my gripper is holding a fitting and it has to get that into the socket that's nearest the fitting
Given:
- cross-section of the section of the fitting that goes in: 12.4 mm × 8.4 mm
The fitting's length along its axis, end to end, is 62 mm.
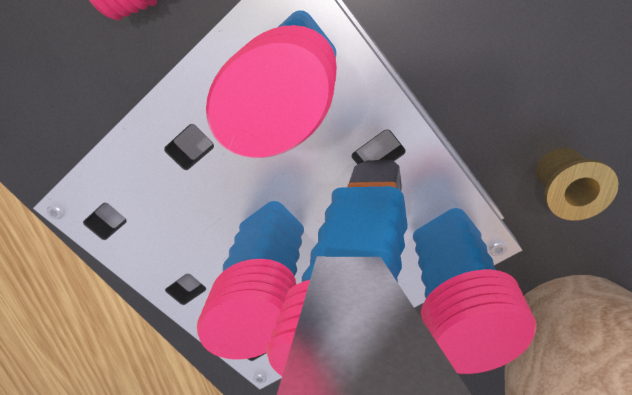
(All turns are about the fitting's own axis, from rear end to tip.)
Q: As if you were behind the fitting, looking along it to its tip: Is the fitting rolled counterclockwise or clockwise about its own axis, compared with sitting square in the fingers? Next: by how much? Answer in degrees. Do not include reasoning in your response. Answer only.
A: Counterclockwise, 9.1°
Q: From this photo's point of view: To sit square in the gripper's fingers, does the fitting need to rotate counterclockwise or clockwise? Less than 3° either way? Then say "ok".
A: Clockwise
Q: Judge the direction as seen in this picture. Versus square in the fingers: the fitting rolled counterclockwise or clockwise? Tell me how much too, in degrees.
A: Counterclockwise, 9.1°
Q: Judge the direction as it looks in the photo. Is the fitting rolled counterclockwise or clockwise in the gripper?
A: Counterclockwise
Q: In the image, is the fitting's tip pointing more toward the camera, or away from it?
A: Away
